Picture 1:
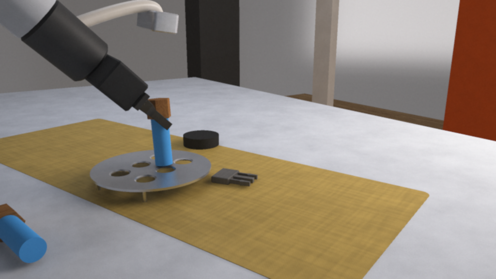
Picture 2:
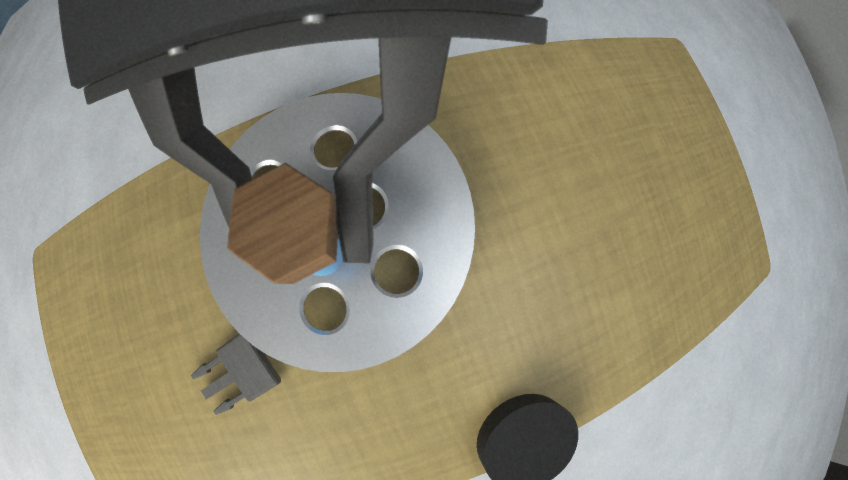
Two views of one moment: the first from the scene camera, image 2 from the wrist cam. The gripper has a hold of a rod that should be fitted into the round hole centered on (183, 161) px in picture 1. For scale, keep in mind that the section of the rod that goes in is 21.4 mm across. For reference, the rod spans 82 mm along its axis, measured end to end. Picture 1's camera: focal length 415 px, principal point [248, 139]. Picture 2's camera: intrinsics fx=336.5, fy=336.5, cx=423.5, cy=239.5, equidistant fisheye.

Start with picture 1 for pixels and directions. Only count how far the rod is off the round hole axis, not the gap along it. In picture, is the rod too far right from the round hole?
No

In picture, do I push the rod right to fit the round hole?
Yes

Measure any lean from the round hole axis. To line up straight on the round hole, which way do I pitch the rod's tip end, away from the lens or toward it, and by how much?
Away from the lens, 5°

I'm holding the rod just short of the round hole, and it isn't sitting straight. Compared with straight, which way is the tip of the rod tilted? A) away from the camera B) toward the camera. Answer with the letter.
B

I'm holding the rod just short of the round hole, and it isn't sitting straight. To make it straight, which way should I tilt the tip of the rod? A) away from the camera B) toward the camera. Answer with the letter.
A

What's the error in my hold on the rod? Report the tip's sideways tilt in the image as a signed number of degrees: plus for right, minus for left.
2°

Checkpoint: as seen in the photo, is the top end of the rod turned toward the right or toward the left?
left

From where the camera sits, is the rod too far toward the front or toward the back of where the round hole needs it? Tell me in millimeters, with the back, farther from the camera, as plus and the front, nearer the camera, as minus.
-11 mm

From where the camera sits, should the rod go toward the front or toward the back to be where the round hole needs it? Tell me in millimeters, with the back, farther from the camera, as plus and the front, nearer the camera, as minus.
+11 mm
